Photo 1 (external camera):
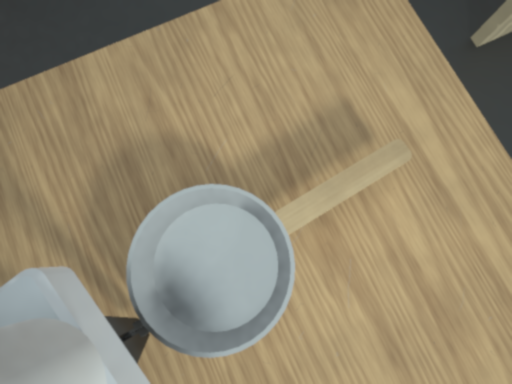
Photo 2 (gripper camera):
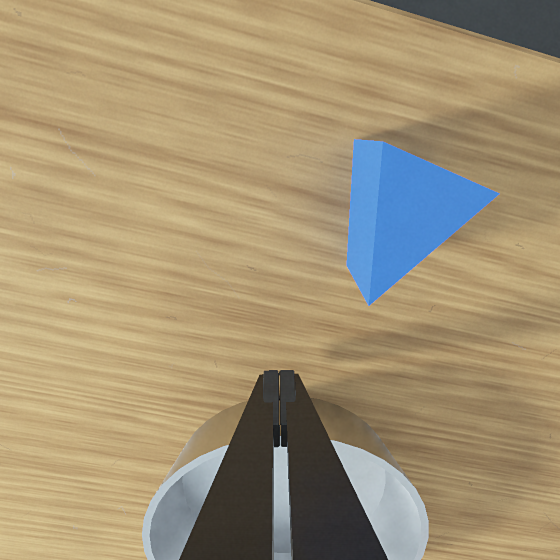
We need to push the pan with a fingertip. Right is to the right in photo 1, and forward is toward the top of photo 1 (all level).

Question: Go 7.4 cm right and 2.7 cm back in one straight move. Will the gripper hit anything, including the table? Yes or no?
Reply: Yes
